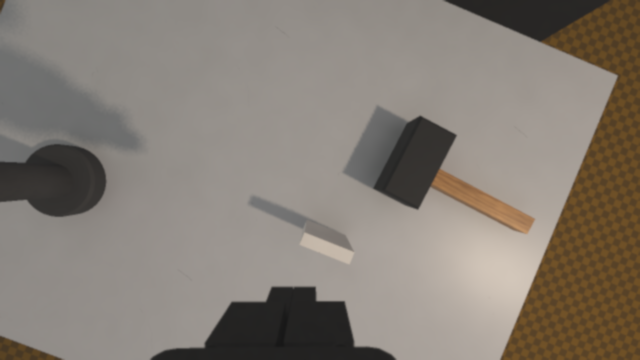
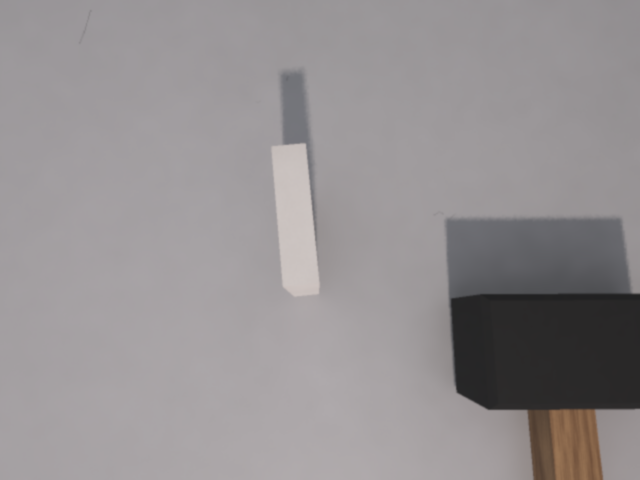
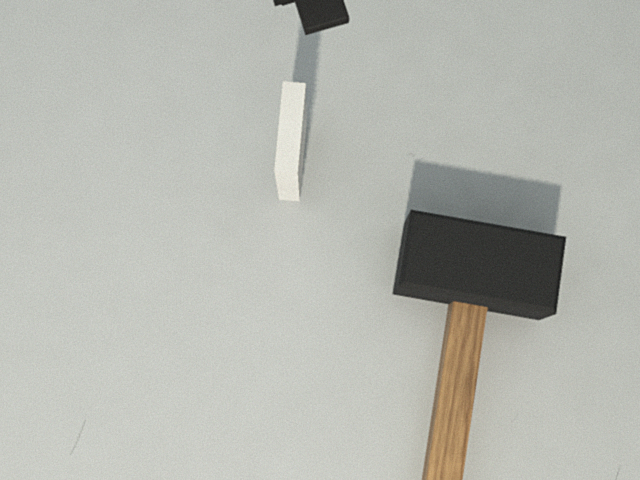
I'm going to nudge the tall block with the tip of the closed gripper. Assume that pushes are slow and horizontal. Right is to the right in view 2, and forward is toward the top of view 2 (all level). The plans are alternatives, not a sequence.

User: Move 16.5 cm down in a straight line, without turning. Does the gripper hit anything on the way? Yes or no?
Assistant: Yes

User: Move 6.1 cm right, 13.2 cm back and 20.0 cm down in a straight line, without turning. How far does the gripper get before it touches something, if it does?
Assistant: All the way
